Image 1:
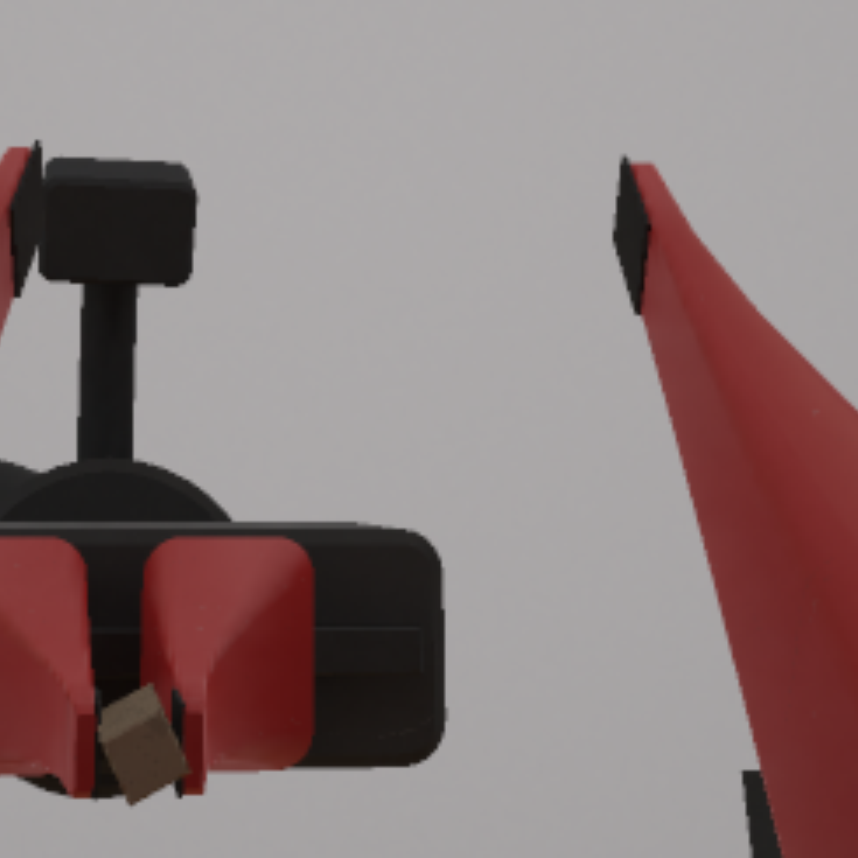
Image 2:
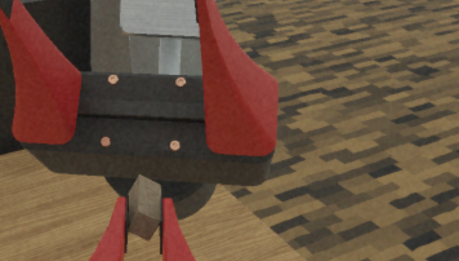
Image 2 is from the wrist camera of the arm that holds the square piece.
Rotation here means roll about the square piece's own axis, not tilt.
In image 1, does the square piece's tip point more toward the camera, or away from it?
Toward
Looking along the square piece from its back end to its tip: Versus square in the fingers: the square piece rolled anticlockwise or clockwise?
Clockwise
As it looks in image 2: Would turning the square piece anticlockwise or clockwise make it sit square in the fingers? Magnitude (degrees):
Anticlockwise, 27 degrees
